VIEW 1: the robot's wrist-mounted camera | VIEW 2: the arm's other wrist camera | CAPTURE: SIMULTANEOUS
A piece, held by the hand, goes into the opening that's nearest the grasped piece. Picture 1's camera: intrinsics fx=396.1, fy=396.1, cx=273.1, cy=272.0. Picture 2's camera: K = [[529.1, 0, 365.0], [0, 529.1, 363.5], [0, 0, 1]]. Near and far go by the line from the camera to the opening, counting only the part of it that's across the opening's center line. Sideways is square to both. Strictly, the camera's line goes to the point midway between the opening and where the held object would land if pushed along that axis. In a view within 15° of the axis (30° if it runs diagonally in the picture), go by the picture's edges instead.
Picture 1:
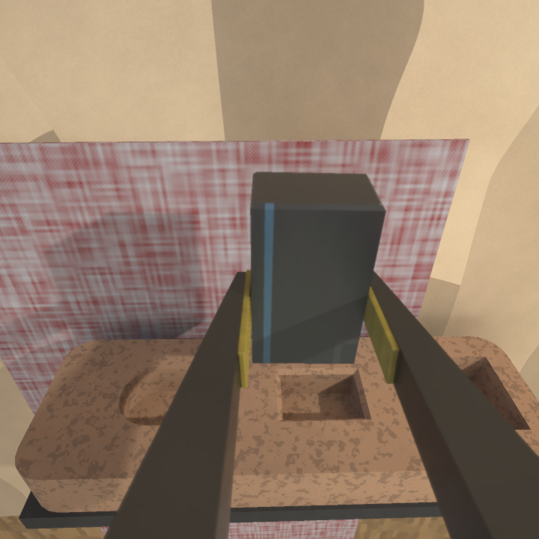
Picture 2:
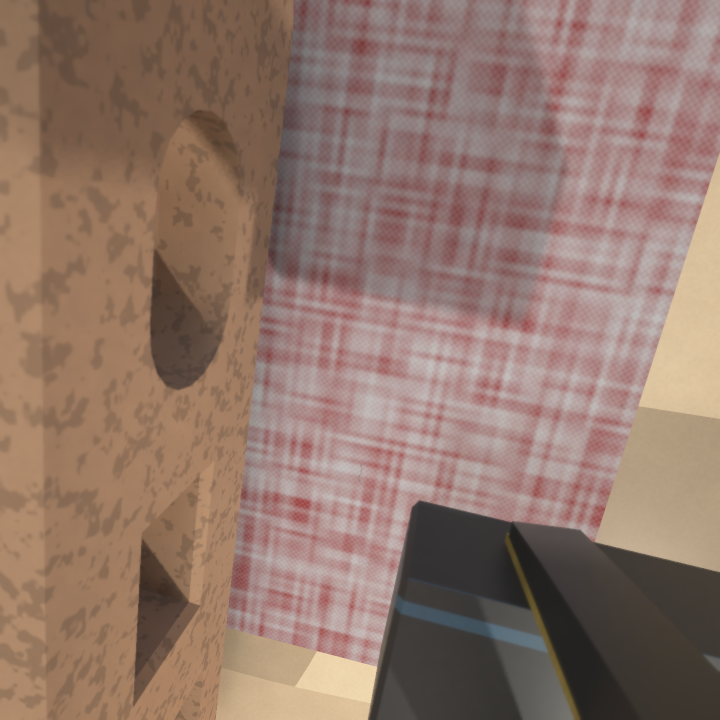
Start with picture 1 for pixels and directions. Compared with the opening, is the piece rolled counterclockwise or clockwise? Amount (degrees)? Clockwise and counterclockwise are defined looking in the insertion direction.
1.4 degrees clockwise

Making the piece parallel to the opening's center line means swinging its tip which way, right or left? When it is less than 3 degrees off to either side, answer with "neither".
neither

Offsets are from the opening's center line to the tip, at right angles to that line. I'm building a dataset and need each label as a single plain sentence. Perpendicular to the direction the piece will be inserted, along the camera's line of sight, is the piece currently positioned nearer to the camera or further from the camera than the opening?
It is positioned nearer to the camera.

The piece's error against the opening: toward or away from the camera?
Toward

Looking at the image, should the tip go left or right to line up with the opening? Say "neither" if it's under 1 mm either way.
right

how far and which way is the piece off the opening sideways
8.8 mm left
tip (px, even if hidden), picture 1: (300, 341)
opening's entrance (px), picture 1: (320, 392)
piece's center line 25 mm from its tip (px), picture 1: (306, 275)
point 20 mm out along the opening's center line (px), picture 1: (326, 356)
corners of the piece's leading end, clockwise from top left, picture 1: (256, 321), (340, 321), (349, 363), (255, 362)
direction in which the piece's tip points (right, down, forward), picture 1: [-0.02, 0.81, 0.59]
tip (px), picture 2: (388, 619)
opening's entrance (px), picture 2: (176, 575)
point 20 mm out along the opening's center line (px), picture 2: (284, 604)
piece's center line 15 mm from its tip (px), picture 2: (491, 647)
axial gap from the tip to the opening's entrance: 37.5 mm
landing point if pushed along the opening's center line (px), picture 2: (150, 555)
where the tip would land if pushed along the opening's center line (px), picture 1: (294, 414)

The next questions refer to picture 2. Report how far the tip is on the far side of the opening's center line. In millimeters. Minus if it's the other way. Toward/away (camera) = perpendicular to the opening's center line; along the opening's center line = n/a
-14.2

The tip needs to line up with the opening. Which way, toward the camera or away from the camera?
away
